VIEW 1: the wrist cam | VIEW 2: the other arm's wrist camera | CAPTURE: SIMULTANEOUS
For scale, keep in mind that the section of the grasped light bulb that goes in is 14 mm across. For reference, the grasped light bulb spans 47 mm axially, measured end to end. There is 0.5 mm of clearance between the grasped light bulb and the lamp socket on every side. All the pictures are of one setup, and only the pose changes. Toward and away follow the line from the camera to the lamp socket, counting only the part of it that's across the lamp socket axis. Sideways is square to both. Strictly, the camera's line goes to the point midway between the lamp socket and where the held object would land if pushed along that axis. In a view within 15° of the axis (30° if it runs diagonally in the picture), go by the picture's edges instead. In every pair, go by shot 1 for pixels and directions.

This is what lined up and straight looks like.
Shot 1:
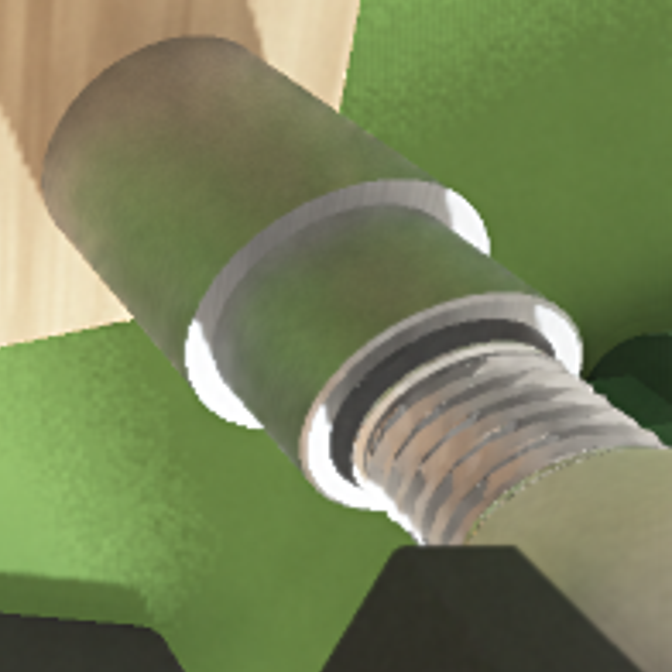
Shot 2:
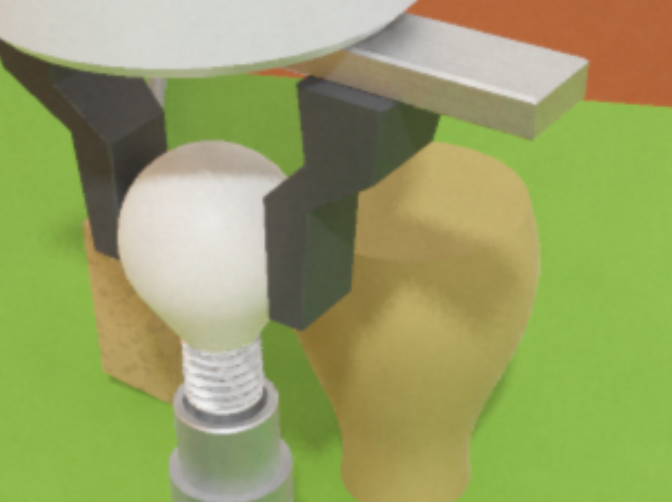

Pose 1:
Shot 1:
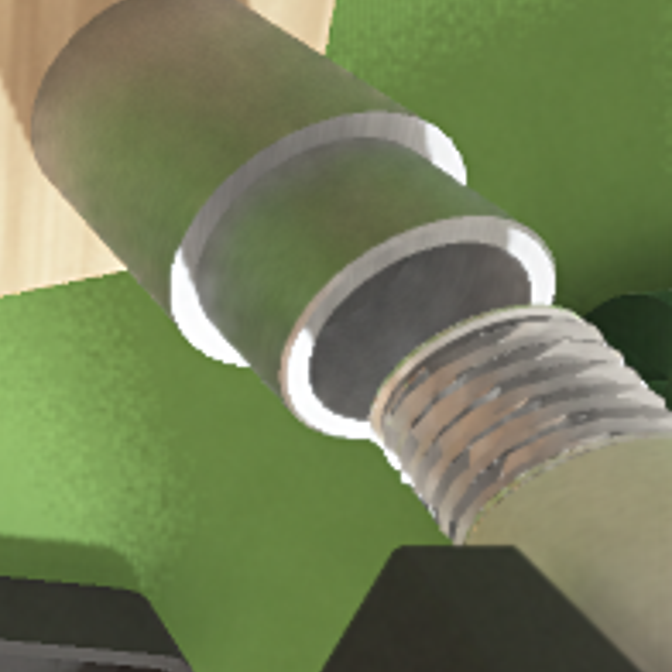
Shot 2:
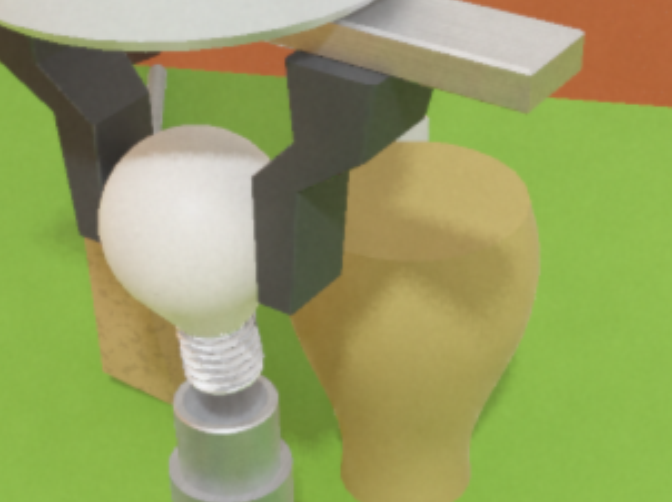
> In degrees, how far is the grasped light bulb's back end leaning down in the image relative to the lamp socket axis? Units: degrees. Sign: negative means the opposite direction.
6.5
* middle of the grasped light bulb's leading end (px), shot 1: (474, 379)
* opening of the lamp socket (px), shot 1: (417, 336)

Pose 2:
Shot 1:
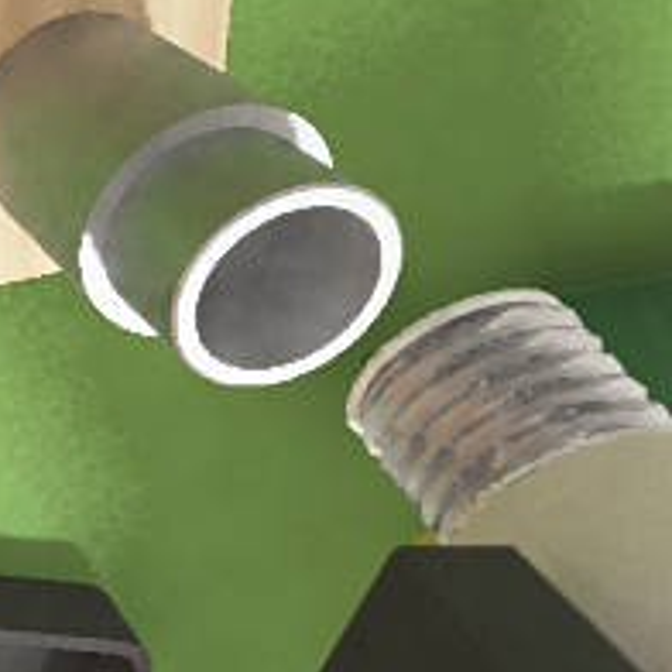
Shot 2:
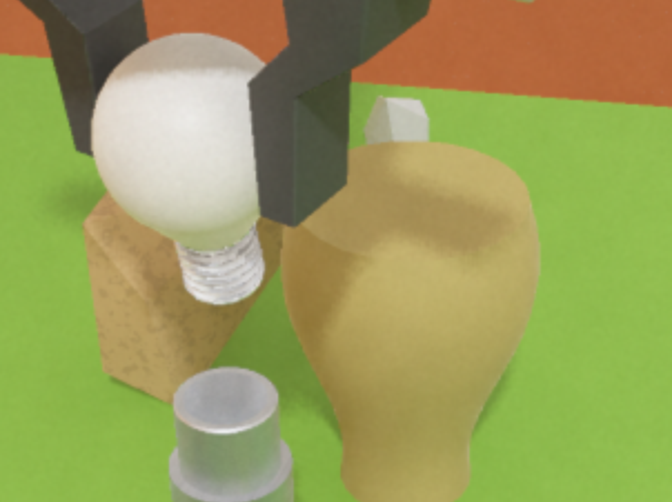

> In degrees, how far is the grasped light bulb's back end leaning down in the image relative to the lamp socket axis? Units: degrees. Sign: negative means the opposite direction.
10.0
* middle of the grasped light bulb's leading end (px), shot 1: (449, 362)
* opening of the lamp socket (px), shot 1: (287, 291)

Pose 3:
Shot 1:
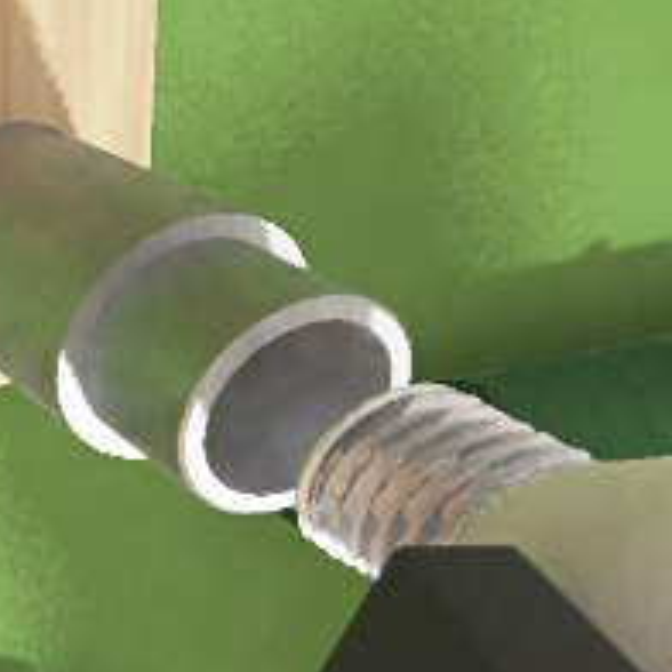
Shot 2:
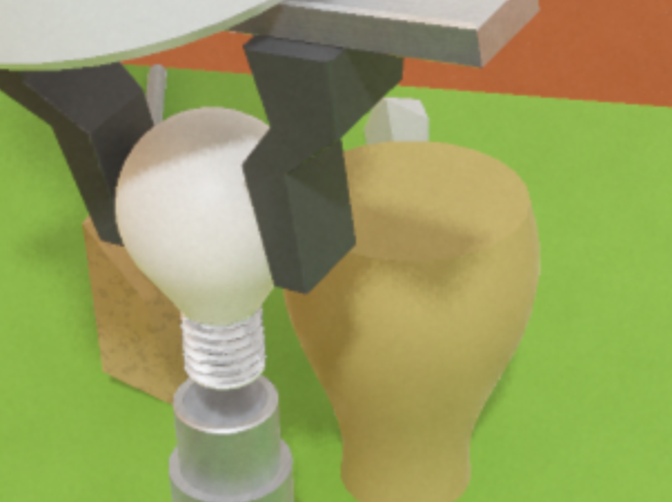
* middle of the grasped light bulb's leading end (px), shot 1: (381, 465)
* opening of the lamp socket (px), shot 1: (297, 411)
